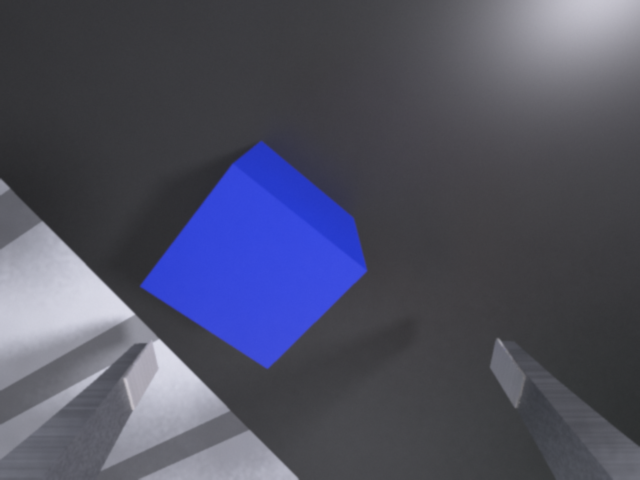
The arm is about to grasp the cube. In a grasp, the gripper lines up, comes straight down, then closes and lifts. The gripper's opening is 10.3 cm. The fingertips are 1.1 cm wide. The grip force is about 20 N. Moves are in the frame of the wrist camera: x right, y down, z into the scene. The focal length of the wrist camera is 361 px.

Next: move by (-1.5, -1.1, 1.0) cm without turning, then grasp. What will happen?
It slips out as the fingers close.

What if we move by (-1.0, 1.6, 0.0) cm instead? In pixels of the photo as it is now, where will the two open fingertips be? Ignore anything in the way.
(124, 407) and (461, 406)

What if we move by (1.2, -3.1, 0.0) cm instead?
(193, 253) and (530, 250)

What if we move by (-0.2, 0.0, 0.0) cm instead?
(150, 354) and (486, 352)

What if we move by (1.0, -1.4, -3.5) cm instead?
(127, 339) and (621, 336)
